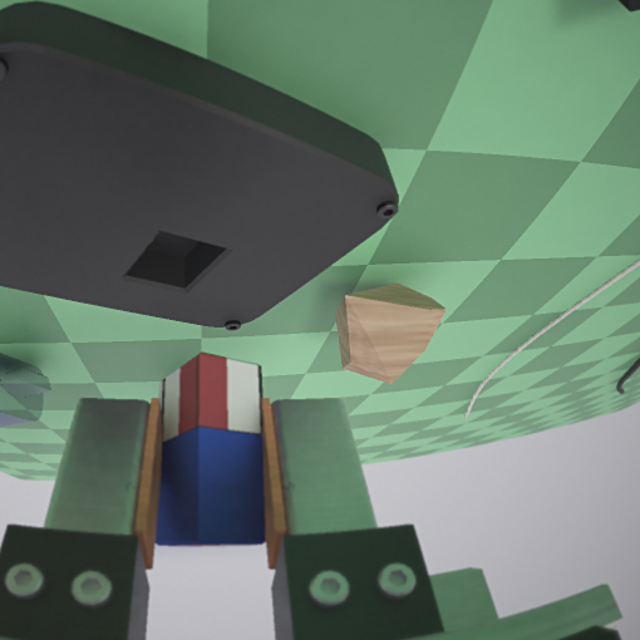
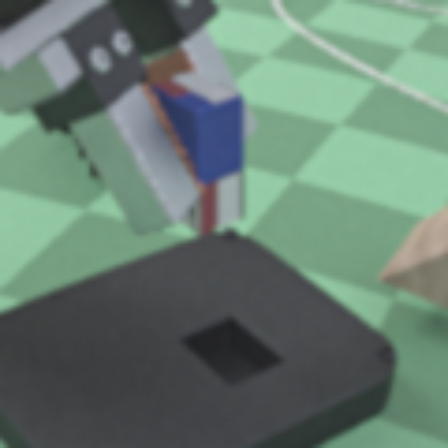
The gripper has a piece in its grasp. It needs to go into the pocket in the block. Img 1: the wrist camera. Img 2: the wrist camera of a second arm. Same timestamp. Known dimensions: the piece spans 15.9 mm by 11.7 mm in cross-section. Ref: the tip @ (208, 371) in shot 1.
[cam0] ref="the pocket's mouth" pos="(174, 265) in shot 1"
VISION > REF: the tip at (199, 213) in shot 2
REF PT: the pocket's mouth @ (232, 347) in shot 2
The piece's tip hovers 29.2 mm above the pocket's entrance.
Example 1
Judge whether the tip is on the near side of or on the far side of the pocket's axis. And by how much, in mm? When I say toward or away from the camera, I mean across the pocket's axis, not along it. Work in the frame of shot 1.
11.8 mm to the near side
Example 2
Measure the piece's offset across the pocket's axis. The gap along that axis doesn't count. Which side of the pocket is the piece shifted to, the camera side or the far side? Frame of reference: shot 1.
The camera side, 11.8 mm.
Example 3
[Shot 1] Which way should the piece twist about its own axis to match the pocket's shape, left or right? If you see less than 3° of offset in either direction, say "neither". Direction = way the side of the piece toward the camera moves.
neither
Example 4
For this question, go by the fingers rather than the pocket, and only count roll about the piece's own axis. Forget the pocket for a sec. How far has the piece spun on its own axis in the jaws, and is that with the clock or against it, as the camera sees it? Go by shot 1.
29 degrees with the clock
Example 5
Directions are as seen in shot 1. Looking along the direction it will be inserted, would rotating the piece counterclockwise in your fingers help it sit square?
Yes
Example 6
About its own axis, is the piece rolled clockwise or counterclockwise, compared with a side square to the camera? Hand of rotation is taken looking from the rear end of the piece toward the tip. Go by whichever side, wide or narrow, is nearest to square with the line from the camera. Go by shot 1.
Clockwise
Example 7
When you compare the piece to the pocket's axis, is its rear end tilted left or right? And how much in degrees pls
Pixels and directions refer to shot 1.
3° left
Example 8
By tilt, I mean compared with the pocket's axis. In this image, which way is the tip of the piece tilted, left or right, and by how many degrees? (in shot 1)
Right, 3 degrees
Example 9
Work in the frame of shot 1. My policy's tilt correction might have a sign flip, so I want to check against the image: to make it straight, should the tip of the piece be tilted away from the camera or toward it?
The tip should be tilted toward the camera.
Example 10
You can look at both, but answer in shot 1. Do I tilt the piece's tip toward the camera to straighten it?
Yes.
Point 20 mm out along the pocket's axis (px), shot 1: (176, 349)
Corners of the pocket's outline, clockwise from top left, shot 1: (161, 233), (227, 251), (185, 291), (125, 278)
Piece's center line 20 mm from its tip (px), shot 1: (207, 485)
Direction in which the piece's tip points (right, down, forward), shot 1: [0.00, -0.85, 0.53]
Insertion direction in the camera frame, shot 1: [-0.06, -0.86, 0.50]
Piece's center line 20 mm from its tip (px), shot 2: (197, 132)
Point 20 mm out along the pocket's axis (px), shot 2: (237, 275)
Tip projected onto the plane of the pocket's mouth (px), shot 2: (195, 318)
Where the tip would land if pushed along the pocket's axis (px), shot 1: (200, 233)
